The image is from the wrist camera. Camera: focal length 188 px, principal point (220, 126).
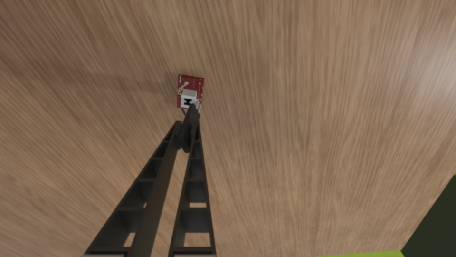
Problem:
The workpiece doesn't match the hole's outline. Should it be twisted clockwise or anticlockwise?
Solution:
clockwise

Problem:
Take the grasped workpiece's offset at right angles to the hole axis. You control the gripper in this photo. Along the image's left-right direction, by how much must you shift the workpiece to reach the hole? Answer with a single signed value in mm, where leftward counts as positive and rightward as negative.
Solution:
+10.3 mm

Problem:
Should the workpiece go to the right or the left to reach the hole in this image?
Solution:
The left

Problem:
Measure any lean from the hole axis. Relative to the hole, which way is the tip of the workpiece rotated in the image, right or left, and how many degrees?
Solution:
Right, 1.8 degrees

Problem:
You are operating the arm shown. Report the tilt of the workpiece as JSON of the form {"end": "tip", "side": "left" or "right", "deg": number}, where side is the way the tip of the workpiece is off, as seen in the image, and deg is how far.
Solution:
{"end": "tip", "side": "right", "deg": 1.8}

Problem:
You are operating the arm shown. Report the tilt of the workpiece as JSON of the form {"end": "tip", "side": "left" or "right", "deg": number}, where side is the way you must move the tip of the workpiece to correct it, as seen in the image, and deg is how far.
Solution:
{"end": "tip", "side": "left", "deg": 1.8}
